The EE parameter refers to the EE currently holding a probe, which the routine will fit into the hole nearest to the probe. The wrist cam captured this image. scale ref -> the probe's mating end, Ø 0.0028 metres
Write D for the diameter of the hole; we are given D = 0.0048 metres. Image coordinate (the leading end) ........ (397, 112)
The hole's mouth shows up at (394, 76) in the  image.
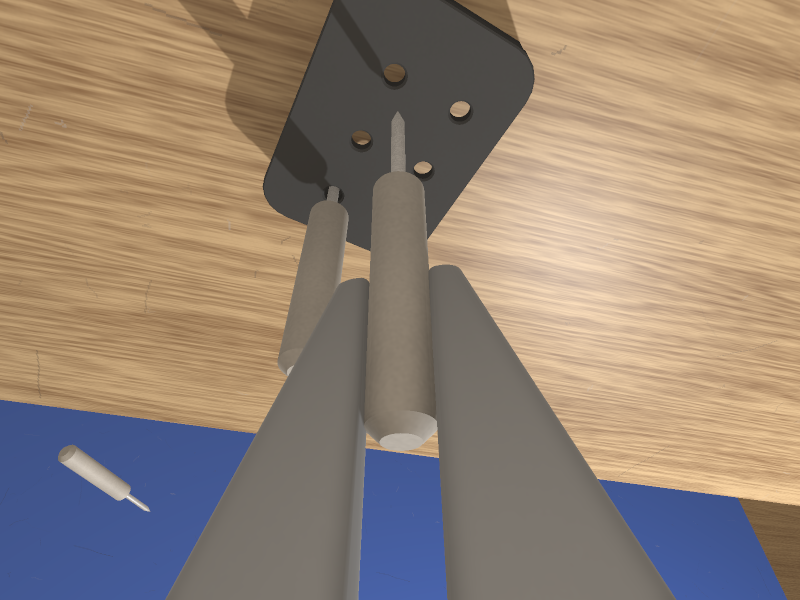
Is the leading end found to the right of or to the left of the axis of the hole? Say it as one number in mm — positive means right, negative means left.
1
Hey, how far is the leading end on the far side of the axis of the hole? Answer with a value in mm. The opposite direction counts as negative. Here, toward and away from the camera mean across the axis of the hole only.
6
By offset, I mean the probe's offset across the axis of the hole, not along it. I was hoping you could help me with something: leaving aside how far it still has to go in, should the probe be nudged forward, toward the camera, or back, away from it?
forward
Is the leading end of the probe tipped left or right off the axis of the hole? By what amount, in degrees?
left, 1°
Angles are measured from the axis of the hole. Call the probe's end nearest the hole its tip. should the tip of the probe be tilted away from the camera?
yes
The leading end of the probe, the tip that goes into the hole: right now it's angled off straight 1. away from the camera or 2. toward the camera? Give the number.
2
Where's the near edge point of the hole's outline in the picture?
(394, 64)
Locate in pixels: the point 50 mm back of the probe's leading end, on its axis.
(399, 288)
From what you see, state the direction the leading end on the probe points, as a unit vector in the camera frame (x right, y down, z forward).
[-0.01, -0.78, 0.62]
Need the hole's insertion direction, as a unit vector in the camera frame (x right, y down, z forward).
[0.00, -0.70, 0.71]
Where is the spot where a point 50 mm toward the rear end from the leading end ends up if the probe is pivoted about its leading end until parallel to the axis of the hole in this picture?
(396, 261)
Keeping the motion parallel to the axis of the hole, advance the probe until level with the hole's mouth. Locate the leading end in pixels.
(397, 101)
